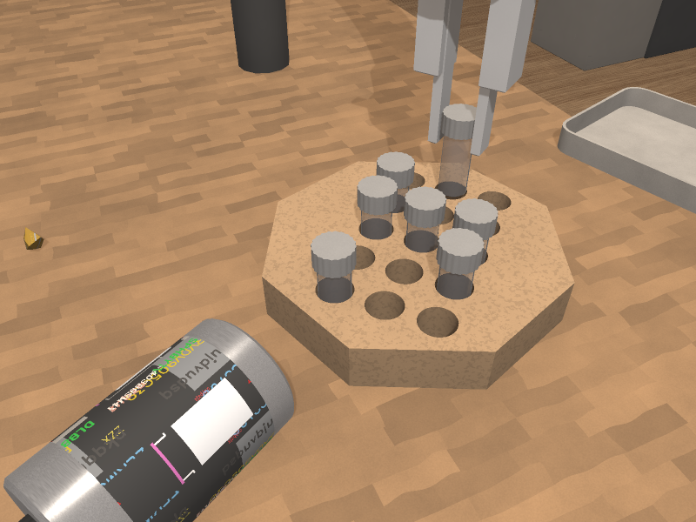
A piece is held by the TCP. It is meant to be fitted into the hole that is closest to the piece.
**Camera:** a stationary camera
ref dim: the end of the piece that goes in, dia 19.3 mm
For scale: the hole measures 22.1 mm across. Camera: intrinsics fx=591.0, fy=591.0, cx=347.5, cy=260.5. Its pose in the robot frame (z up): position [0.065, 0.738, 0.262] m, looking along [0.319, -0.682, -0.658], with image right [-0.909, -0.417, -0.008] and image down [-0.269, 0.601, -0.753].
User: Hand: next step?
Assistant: It's lined up and straight, so slide it straight in.
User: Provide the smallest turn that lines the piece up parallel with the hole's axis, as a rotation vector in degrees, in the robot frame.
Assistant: [0, 0, 0]
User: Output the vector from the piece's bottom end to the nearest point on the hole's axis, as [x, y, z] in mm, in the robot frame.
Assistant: [0.7, 0.6, 0.0]
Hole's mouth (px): (450, 190)
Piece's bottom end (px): (452, 189)
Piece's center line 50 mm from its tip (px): (460, 123)
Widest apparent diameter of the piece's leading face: 25 px
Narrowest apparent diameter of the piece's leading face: 14 px
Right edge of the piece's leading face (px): (464, 191)
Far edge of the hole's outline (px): (451, 181)
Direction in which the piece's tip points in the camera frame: [0.01, 0.76, 0.65]
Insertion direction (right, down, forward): [0.01, 0.75, 0.66]
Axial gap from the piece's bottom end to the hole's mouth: 0.2 mm
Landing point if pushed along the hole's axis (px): (452, 190)
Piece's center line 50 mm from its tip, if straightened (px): (460, 123)
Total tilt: 0 degrees
